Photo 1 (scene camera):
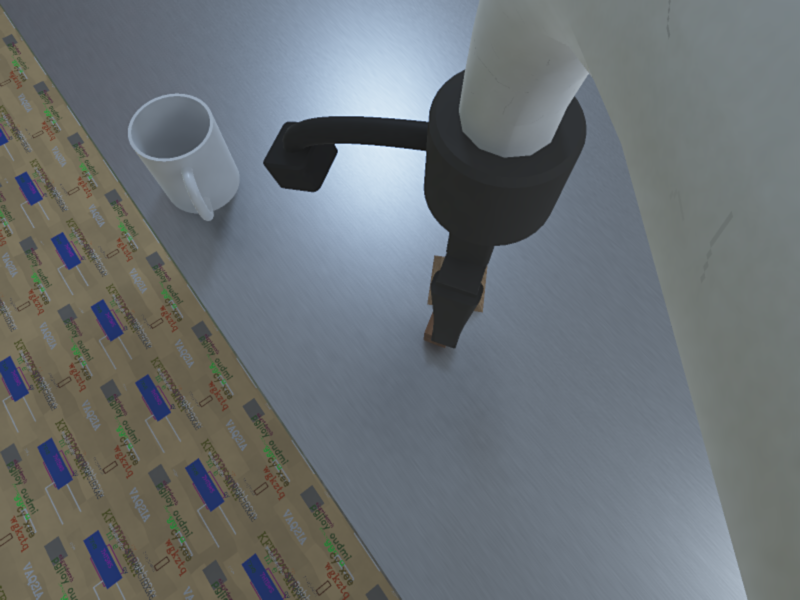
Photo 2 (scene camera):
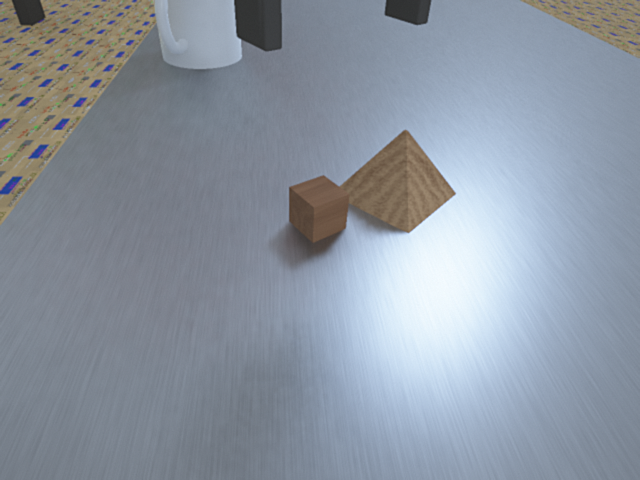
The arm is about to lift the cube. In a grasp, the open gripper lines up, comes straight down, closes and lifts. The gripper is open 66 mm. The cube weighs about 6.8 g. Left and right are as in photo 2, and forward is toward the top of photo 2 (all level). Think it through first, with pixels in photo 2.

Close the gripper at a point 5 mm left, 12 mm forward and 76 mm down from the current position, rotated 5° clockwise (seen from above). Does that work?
Open fingertips: [260, 199] and [368, 166]
Their height above the table: 26 mm
Way in: clear.
Between the pads: nothing. They close 4 mm short of it.
Answer: No.
